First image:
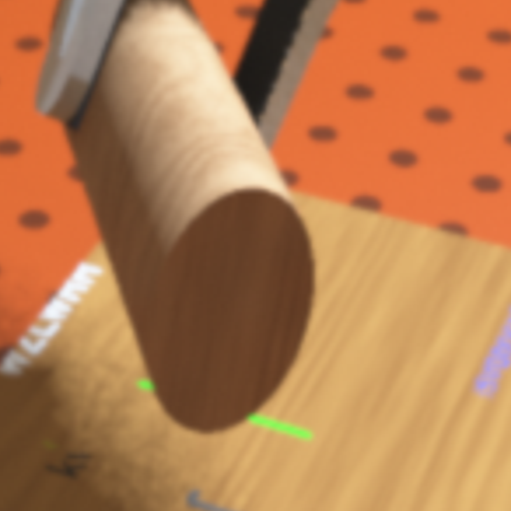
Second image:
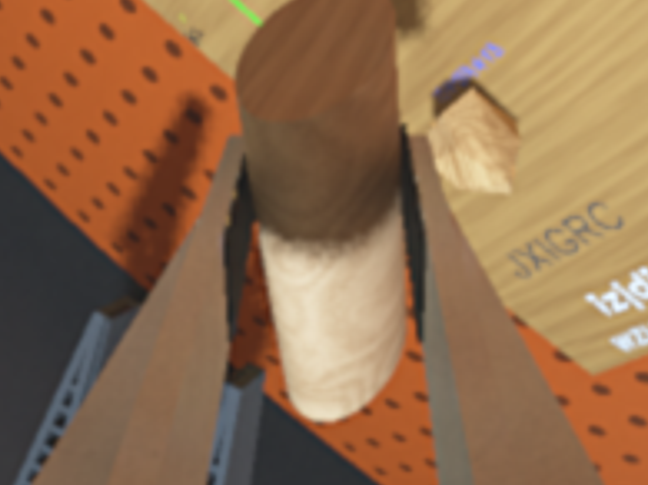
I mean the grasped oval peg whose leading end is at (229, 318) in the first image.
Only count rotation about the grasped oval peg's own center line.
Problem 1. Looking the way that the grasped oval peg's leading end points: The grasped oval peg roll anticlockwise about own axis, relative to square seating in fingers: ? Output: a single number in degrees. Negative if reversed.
-21
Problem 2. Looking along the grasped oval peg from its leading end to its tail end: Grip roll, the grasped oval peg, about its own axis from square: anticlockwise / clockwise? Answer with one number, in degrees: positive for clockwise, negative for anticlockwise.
-21
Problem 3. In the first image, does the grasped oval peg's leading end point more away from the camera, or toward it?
toward
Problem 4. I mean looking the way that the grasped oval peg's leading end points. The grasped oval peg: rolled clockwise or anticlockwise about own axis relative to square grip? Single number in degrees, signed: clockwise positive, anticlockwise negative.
21
